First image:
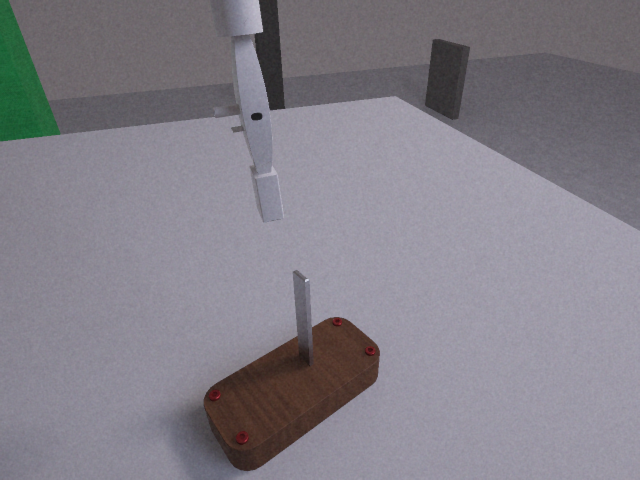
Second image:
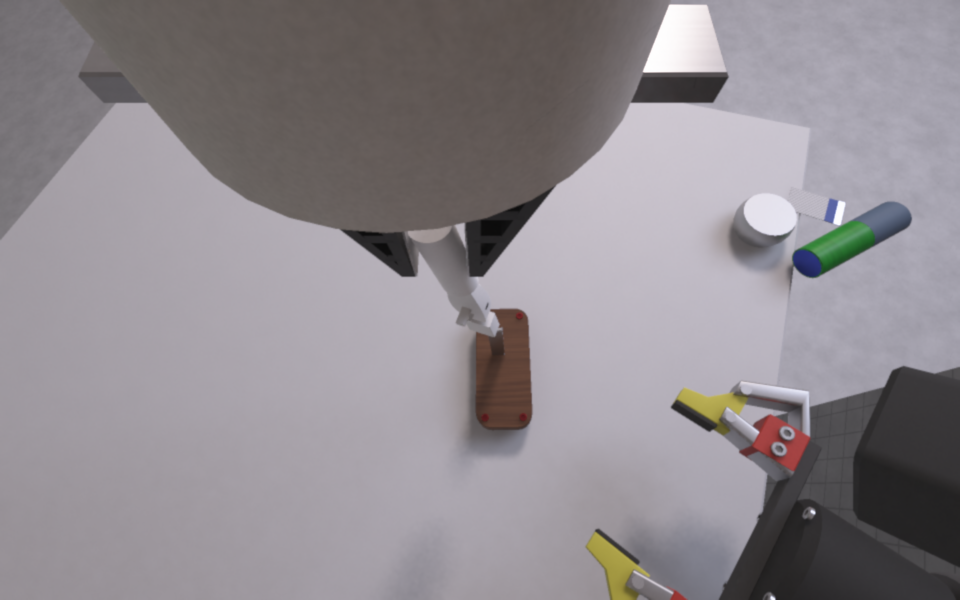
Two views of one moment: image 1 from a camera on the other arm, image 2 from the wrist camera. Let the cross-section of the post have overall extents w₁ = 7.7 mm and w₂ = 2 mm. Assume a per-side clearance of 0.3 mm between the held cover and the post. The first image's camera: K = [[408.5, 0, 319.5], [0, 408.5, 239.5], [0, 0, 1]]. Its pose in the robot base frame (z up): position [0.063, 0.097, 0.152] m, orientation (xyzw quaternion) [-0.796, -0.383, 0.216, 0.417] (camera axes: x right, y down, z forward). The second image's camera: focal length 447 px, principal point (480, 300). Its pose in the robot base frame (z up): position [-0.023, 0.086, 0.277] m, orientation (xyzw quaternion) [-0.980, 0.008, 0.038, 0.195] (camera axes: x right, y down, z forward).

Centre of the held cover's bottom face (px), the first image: (270, 213)
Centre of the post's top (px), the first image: (300, 274)
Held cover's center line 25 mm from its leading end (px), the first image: (256, 134)
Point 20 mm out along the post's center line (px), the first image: (297, 227)
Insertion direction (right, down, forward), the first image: [0.02, 0.83, 0.56]
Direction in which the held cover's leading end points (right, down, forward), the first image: [0.09, 0.86, 0.49]
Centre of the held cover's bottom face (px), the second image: (484, 326)
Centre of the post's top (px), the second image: (494, 329)
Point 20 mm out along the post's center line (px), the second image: (492, 315)
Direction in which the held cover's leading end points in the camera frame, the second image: [0.18, 0.37, 0.91]
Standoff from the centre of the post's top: 27 mm
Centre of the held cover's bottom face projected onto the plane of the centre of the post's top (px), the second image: (488, 344)
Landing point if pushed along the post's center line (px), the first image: (277, 278)

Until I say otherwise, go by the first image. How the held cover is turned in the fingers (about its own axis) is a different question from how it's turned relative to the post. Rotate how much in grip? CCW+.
+21°

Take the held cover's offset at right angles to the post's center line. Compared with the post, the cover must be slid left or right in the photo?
Right

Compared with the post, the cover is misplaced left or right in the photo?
Left

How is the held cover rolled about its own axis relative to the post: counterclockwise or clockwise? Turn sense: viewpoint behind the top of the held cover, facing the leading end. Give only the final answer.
Clockwise

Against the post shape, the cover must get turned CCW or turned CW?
CCW

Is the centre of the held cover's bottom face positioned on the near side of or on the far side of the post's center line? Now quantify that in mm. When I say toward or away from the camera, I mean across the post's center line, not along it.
1 mm to the near side

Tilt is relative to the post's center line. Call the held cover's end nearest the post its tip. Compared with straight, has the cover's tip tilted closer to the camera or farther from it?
Closer to the camera.

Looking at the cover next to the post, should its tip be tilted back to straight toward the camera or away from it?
Its tip should be tilted back away from the camera.

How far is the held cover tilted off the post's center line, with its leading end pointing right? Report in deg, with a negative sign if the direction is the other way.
3

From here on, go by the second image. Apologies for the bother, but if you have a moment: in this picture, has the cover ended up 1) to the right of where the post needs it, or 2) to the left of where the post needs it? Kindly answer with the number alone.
2
